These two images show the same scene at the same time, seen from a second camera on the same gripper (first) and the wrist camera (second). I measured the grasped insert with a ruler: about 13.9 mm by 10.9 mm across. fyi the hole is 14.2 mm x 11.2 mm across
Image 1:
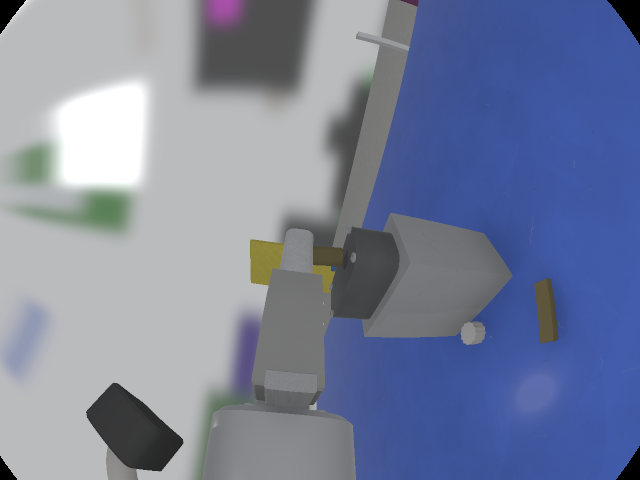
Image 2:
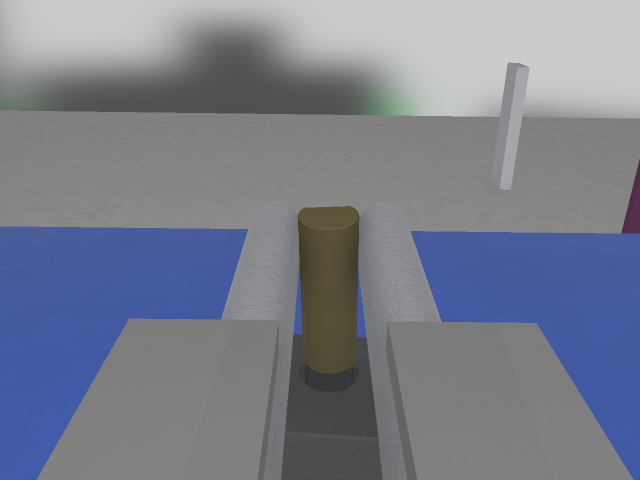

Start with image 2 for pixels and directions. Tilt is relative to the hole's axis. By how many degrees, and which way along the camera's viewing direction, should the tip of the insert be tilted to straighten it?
5° toward the camera

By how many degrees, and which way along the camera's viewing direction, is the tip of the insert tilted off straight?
5° away from the camera

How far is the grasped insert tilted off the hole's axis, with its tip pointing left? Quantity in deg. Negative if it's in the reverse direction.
-1
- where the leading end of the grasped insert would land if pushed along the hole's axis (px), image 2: [329, 365]
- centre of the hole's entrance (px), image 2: [329, 372]

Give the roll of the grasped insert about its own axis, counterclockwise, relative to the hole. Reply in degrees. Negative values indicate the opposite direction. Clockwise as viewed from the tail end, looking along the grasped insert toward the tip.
7

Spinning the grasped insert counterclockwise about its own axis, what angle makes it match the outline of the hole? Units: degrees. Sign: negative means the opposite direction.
-7
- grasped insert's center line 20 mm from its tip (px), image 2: [329, 293]
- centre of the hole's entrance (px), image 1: [345, 259]
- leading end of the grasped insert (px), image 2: [329, 355]

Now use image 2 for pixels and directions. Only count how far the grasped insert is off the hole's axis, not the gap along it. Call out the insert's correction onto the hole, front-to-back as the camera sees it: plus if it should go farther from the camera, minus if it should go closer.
-2.7 mm

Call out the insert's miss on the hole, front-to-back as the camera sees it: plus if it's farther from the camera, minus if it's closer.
+2.7 mm
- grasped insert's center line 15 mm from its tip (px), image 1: [321, 255]
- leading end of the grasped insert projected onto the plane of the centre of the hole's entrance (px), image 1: [345, 257]
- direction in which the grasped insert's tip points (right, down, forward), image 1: [0.99, 0.06, 0.16]
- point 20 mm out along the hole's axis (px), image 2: [330, 305]
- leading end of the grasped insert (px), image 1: [340, 257]

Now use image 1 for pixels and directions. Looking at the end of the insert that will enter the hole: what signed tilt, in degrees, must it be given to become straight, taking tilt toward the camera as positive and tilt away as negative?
3°

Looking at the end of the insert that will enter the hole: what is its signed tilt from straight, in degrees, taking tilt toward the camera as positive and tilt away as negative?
-3°

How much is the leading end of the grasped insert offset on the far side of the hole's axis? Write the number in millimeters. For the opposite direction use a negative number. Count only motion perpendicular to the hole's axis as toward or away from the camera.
2.0

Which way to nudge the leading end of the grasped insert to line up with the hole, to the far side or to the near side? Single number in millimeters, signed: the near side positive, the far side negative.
2.0
